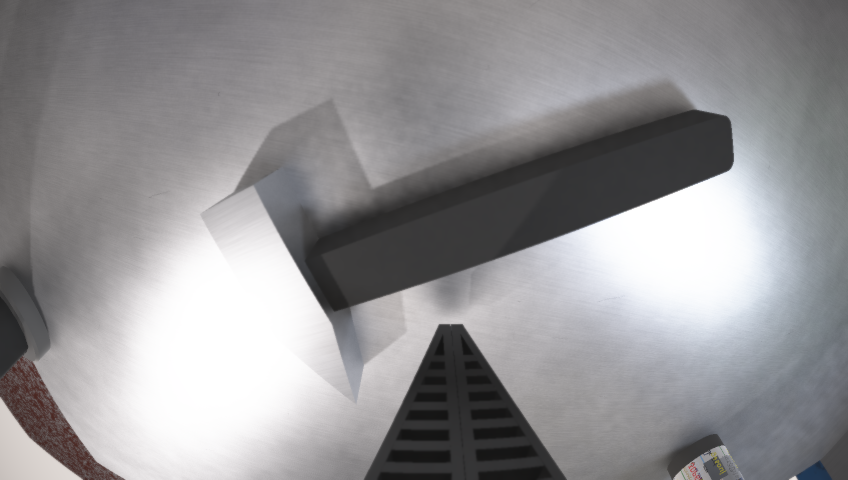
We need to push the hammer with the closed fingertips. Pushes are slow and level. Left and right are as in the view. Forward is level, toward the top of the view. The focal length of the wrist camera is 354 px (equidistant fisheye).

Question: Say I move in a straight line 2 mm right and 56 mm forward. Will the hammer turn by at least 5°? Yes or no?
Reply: Yes

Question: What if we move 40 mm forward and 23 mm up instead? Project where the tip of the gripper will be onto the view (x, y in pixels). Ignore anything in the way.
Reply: [460, 282]

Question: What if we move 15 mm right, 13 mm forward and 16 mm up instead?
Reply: [497, 340]
